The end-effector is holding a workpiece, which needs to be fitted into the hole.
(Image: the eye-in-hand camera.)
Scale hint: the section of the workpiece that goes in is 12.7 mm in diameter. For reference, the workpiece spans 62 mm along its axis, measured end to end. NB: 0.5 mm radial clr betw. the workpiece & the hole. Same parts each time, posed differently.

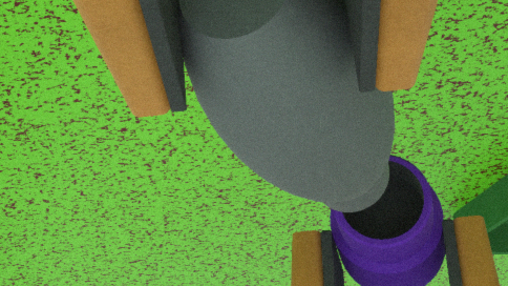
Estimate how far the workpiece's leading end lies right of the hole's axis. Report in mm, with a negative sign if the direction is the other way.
-4
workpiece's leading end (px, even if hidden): (350, 175)
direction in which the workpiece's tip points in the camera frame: [0.34, 0.47, 0.81]

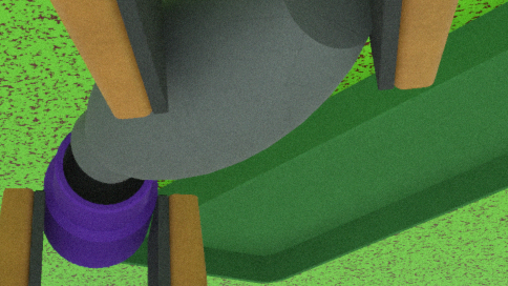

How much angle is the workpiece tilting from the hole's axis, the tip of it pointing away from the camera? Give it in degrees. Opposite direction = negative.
3

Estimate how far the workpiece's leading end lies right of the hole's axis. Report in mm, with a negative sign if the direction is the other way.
0
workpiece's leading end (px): (105, 145)
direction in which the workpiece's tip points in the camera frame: [-0.47, 0.38, 0.80]

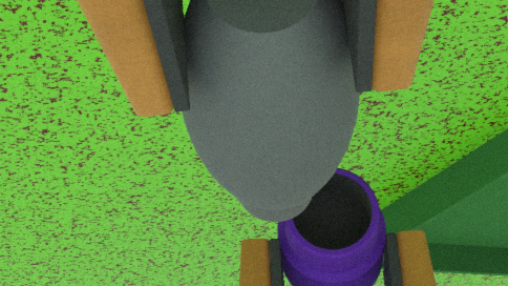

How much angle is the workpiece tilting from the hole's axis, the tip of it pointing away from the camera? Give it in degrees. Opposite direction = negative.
0

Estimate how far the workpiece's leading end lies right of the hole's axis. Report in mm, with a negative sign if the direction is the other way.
-9
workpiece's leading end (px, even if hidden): (274, 185)
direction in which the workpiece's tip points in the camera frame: [0.09, 0.51, 0.85]

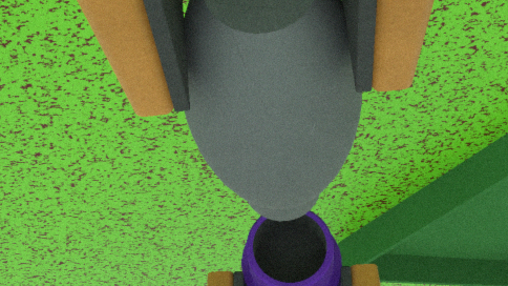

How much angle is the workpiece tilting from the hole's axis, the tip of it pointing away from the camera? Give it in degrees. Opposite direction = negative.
0

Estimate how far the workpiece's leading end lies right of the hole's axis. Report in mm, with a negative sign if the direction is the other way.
0
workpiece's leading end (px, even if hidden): (282, 184)
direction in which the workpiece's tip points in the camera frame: [0.12, 0.51, 0.85]

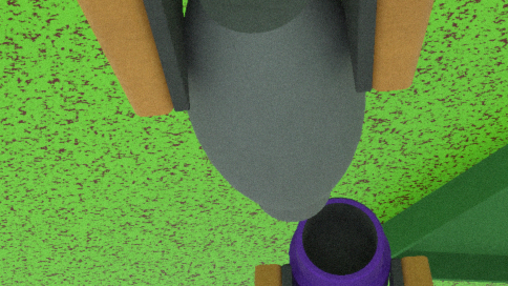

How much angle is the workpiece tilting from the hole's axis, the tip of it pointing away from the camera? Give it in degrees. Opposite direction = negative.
0

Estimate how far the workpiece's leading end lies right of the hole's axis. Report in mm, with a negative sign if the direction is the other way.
-8
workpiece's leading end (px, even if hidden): (292, 185)
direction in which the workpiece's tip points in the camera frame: [0.15, 0.51, 0.85]

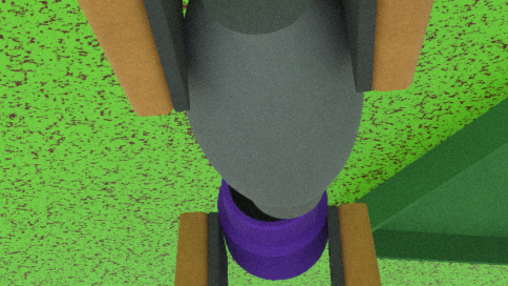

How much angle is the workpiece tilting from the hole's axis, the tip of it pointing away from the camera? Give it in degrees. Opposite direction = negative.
0

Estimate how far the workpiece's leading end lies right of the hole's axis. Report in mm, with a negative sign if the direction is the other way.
3
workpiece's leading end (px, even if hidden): (286, 182)
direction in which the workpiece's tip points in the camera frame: [0.13, 0.50, 0.85]

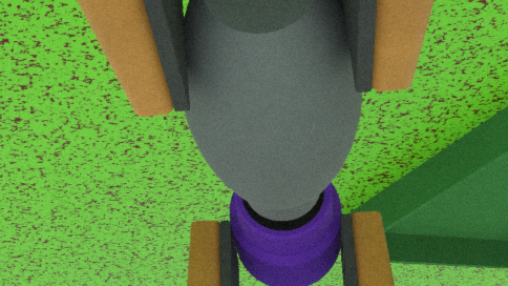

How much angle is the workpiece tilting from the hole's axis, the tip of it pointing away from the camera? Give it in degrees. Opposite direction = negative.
0

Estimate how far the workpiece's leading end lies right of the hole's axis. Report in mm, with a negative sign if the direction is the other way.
0
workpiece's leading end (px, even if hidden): (282, 184)
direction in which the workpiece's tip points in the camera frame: [0.12, 0.51, 0.85]

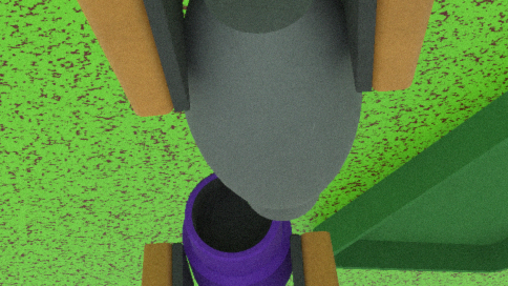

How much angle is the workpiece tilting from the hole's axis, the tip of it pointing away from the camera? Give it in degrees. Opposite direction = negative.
0

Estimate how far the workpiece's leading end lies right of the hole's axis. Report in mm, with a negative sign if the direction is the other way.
9
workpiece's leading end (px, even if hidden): (282, 184)
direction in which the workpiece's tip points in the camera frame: [0.12, 0.51, 0.85]
